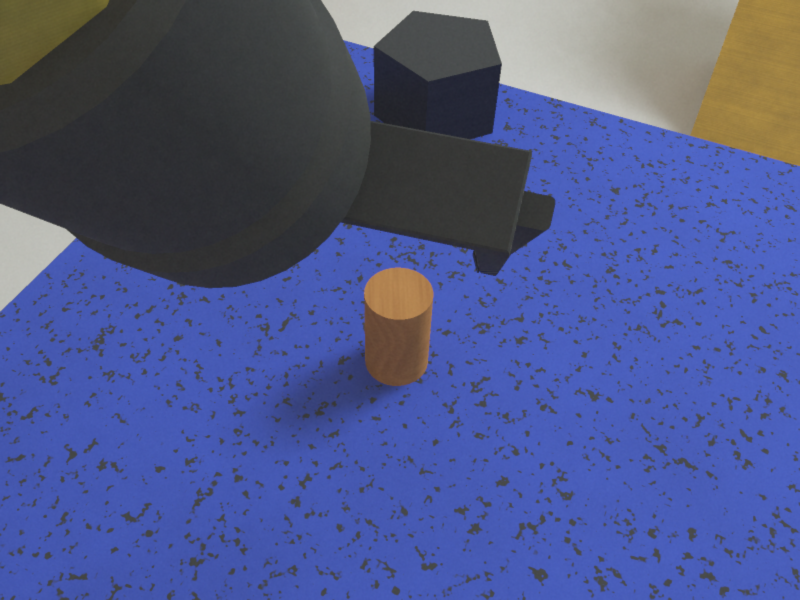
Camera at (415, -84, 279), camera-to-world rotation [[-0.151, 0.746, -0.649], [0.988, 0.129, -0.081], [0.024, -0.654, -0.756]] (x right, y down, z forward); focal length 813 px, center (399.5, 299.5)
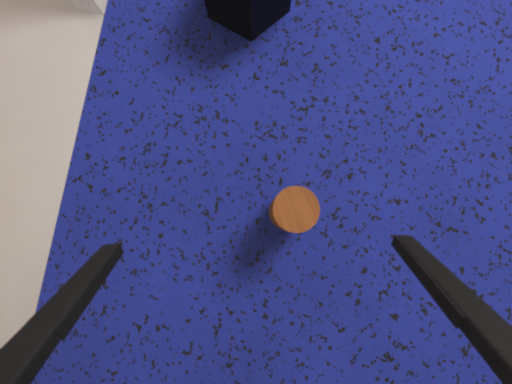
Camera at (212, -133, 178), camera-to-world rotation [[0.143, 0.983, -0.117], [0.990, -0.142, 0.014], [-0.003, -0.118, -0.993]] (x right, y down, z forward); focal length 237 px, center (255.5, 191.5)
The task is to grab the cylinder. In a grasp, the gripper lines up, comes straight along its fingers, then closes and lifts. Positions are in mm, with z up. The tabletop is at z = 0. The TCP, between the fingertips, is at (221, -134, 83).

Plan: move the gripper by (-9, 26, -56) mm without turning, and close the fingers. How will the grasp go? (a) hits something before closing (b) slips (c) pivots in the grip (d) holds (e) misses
d
